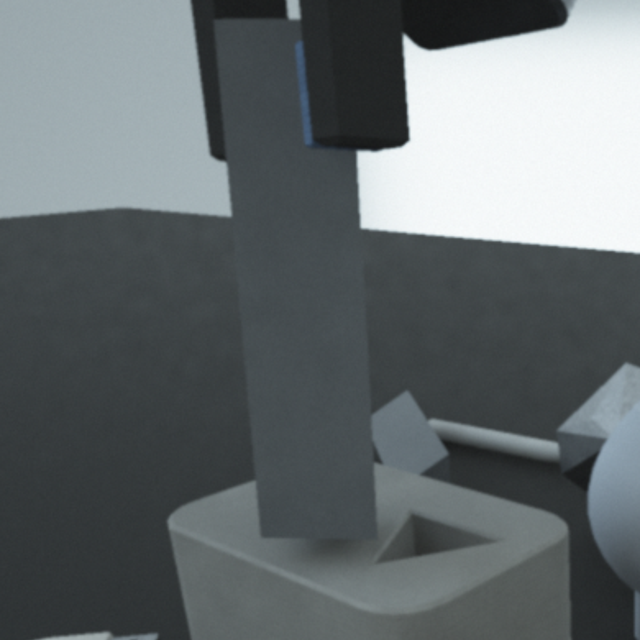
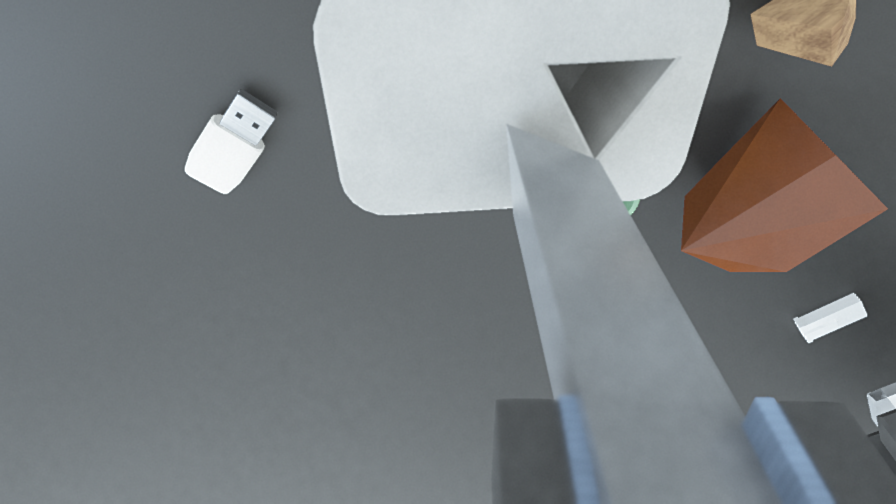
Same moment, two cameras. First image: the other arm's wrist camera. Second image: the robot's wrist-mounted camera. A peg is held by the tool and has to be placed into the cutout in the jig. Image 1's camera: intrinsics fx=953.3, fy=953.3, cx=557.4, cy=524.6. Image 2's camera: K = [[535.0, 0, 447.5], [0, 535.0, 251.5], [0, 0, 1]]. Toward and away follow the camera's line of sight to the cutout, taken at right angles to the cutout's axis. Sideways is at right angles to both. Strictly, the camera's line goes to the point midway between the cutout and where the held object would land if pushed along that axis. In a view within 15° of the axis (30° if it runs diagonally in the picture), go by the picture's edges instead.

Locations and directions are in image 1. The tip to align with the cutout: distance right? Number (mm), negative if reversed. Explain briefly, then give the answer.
Tip at (328,528), cutout at (429,536)
Gap along the axis ≈ 3.4 mm
Pushed straight in, it lands at (330,544)
Its miss has a component of 99.0 px left
Scale that way ≈ 5.12 px/mm
Offset = 99.0 / 5.12 = 19.3 mm
Answer: +19.3
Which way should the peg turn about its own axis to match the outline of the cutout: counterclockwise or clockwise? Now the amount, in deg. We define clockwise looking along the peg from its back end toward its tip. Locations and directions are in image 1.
counterclockwise, 24°
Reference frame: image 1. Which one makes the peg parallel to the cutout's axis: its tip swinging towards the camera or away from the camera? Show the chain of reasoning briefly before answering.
Tip at (328,528)
50 mm back along its center line: (310,264)
If it were straight, that would be at (294,267)
The difference has a component of 3.9 px away from the camera
At about 0.8 px/mm, that's 3.9 / 0.8 = 4.9 mm
Its back end leans asin(4.9 / 50) = 6° that way, so its tip points towards the camera
Answer: away
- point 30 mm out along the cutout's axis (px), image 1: (416,390)
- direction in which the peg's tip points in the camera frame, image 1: [-0.01, 0.96, 0.30]
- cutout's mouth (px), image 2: (606,98)
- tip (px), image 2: (539,168)
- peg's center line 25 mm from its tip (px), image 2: (560,229)
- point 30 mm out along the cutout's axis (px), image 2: (658,177)
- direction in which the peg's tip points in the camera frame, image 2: [-0.02, -0.57, 0.82]
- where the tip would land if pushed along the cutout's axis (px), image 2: (536,160)
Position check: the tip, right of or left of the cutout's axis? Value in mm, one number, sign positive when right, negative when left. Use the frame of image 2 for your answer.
-18.6
